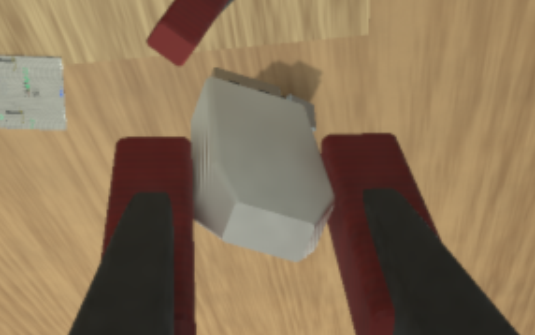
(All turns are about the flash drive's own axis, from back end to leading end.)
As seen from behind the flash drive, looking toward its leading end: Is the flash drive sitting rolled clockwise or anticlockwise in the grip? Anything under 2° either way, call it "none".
clockwise

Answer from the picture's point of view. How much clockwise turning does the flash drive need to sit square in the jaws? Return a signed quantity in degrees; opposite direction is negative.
-19

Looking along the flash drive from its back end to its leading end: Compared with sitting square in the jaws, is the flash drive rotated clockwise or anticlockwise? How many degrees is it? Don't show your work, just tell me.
19° clockwise
